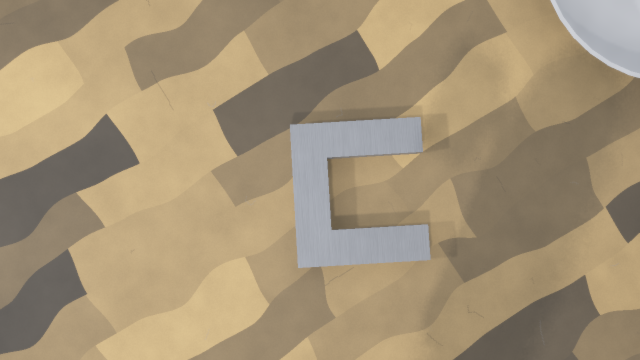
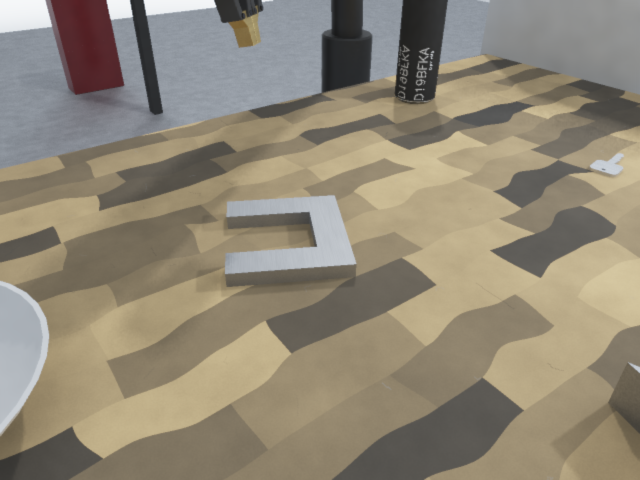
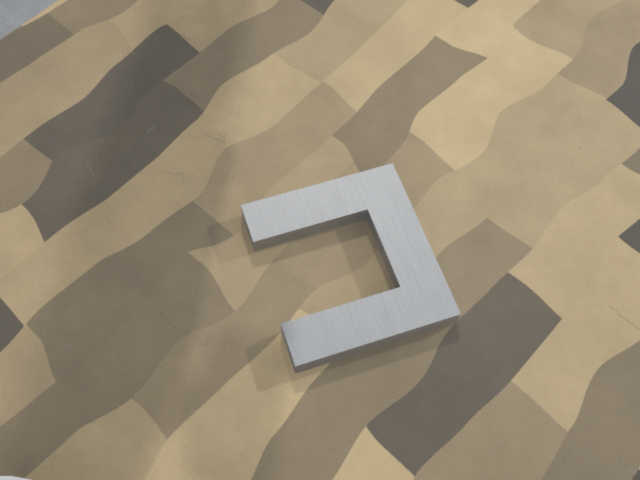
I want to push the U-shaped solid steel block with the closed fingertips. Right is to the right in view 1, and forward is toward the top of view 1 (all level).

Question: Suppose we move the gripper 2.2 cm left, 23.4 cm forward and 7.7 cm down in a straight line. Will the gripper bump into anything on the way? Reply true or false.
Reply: false
